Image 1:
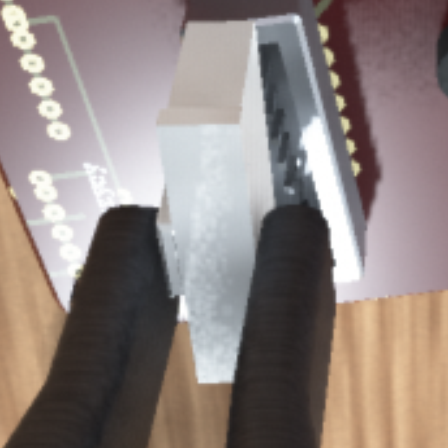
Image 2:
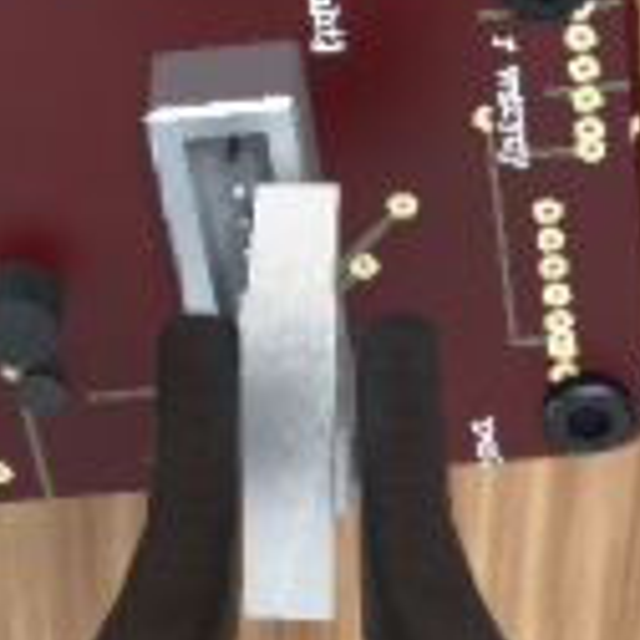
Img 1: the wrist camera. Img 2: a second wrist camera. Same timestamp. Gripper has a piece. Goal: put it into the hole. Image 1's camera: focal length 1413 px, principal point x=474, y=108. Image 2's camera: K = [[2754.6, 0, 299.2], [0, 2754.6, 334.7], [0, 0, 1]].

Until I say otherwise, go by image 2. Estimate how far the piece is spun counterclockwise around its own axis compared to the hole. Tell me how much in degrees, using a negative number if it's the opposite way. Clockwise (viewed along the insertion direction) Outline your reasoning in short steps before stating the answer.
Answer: Across its leading end, its midline runs from x=258, y=325 to x=336, y=327
Matched to the hole, that would run from x=259, y=329 to x=335, y=323
So it's rolled about 8° clockwise
=> -8
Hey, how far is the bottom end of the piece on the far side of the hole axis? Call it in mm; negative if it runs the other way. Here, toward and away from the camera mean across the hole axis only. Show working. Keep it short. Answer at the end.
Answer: Image 2: leading end at x=297, y=326, hole at x=252, y=282
Image 1: leading end at x=236, y=141, hole at x=277, y=165
Let g be the gap along the axis, d the offset away from image 2's camera, and s the offset to the right in image 2
s ≈ 3.0 mm
In image 2 it looks 2.6 mm out along the axis: 0.63 g + 0.78 d - 0.01 s = 2.6
In image 1 it looks -1.5 mm out along the axis: 0.62 g - 0.78 d + 0.11 s = -1.5
Solving: g = 0.6 mm, d = 2.9 mm
=> 2.9
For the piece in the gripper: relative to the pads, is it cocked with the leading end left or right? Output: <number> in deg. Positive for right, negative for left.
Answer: 2
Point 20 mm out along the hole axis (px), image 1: x=253, y=341
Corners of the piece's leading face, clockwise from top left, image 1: x=187, y=20, x=255, y=18, x=280, y=249, x=220, y=250
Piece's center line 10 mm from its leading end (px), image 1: x=223, y=223
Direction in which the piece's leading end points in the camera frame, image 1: [-0.04, -0.59, 0.81]
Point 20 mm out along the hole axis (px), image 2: x=237, y=496
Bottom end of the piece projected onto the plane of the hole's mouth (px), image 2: x=297, y=319
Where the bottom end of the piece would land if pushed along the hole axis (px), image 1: x=237, y=136
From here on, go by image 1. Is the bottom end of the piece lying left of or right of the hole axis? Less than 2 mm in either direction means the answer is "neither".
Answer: Left
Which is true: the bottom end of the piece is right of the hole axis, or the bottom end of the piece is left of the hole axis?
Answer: Left
